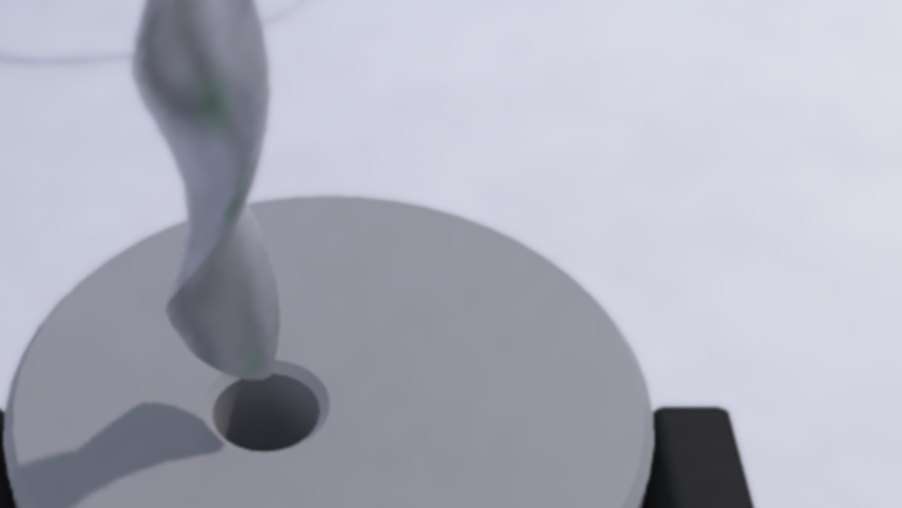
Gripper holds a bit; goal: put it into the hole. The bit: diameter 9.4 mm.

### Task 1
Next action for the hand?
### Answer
Tilt the bit's tail end 6 deg farther from the camera, pivoting on its leading end. Move the bit 3.1 mm right. Then guide it straight in.
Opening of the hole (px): x=265, y=404
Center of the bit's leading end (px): x=226, y=351
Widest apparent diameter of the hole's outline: 108 px
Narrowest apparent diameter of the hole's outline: 77 px
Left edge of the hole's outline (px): x=211, y=408
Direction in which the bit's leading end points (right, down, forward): [0.00, 0.72, 0.69]
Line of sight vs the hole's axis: 44 deg
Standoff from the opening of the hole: 6.6 mm
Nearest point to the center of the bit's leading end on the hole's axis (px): x=263, y=350
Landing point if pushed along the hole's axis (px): x=230, y=405
